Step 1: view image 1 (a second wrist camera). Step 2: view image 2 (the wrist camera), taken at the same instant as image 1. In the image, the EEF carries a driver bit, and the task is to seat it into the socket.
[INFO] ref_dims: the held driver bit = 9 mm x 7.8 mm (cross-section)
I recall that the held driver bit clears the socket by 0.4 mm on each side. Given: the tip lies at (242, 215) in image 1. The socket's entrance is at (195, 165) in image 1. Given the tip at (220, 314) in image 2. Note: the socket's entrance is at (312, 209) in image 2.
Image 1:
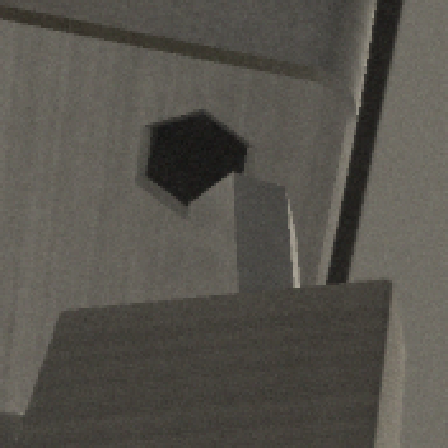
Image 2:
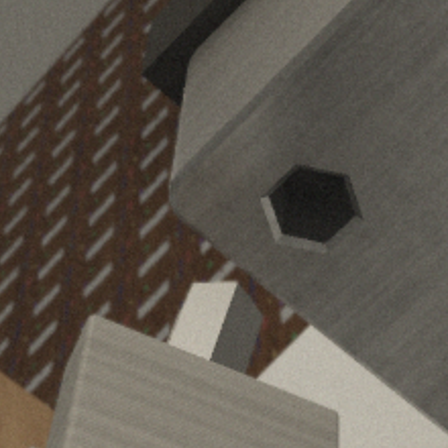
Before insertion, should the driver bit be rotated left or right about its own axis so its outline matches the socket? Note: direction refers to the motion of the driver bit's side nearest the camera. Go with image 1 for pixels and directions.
Right

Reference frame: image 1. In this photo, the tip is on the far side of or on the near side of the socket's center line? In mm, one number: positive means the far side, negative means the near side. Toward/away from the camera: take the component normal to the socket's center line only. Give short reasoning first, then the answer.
Image 1: tip at (242, 215), socket at (195, 165)
Image 2: tip at (220, 314), socket at (312, 209)
Let g be the gap along the axis, d the offset away from image 1's camera, and s the offset to the right in image 1
s ≈ 4.9 mm
In image 1 it looks 2.9 mm out along the axis: 0.51 g + 0.86 d - 0.02 s = 2.9
In image 2 it looks 11.0 mm out along the axis: 0.49 g - 0.61 d - 0.62 s = 11.0
Solving: g = 19.0 mm, d = -7.8 mm
=> -7.8

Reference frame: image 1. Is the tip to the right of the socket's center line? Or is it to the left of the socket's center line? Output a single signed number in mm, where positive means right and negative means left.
4.9

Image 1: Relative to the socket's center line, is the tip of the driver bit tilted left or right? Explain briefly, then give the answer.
Tip at (242, 215)
10 mm back along its center line: (246, 282)
If it were straight, that would be at (228, 281)
The difference has a component of 17.9 px right
At about 12.98 px/mm, that's 17.9 / 12.98 = 1.4 mm
Its tail end leans asin(1.4 / 10) = 8° that way, so its tip points left
=> Left
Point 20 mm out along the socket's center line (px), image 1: (163, 285)
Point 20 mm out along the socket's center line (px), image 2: (309, 306)
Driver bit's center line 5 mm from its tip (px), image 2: (212, 337)
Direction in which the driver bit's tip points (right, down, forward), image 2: [0.09, -0.53, 0.84]
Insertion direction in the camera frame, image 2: [-0.01, -0.60, 0.80]
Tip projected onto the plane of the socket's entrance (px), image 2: (230, 222)
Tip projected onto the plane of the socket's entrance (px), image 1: (267, 105)

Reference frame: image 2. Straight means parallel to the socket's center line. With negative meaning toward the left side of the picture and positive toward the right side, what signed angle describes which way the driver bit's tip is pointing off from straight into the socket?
+7°
